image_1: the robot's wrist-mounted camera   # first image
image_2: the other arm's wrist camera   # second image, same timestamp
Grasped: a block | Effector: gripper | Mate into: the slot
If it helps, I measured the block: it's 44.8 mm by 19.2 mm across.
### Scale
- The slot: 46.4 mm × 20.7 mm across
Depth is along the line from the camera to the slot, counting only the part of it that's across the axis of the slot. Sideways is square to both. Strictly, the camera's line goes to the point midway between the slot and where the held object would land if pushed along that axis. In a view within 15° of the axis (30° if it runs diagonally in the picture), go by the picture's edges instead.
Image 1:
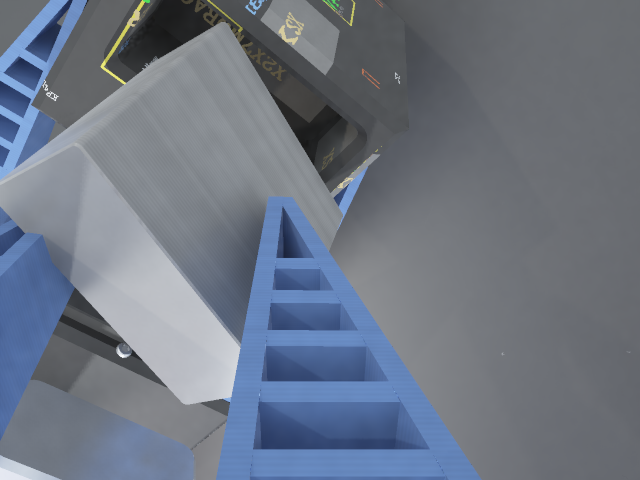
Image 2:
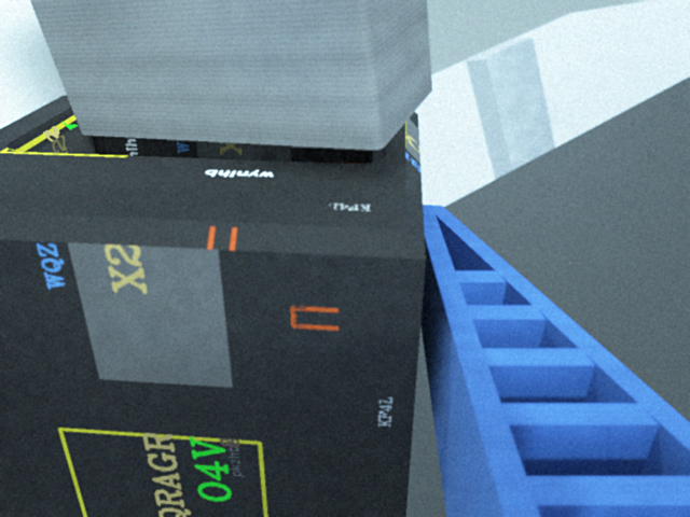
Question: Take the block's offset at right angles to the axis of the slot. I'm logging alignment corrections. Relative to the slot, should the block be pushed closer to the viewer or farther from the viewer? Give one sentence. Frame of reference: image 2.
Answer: It should be pushed farther from the viewer.

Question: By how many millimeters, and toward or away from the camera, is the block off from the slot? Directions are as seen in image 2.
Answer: 5.7 mm toward the camera.

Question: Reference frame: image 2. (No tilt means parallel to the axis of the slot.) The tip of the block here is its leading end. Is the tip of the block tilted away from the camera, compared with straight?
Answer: Yes

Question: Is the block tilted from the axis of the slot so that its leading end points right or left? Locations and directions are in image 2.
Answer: Right

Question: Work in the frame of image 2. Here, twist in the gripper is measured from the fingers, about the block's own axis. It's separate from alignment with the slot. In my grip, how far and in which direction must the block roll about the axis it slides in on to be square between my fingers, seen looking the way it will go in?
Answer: 31.3° clockwise

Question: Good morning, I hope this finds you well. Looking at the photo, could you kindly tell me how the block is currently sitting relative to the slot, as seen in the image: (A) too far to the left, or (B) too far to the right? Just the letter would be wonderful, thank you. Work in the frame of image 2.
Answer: B

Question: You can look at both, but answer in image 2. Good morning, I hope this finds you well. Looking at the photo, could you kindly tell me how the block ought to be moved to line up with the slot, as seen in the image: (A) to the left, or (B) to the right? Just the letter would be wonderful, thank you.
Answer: A

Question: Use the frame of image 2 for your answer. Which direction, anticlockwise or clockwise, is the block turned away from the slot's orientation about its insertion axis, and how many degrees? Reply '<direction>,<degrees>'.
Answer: clockwise,19.4

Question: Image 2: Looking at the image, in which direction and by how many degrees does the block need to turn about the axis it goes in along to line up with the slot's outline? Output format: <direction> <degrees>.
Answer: counterclockwise 19.4
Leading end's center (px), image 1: [251, 143]
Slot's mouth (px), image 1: [238, 100]
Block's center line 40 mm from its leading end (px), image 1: [159, 269]
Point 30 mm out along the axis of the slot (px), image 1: [200, 184]
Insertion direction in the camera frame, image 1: [0.10, -0.63, 0.77]
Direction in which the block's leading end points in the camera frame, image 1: [0.26, -0.60, 0.76]
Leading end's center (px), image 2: [252, 114]
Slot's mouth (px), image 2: [212, 128]
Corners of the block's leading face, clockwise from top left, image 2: [79, 136], [165, 87], [434, 90], [381, 152]
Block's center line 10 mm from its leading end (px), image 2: [235, 38]
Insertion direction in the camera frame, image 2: [0.00, 0.88, 0.48]
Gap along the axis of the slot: 3.4 mm
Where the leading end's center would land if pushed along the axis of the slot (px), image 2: [254, 138]
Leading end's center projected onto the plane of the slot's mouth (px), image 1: [255, 134]

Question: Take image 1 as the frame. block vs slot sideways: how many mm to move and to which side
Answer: 5.6 mm, left

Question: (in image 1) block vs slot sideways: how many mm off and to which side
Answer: 5.6 mm, right
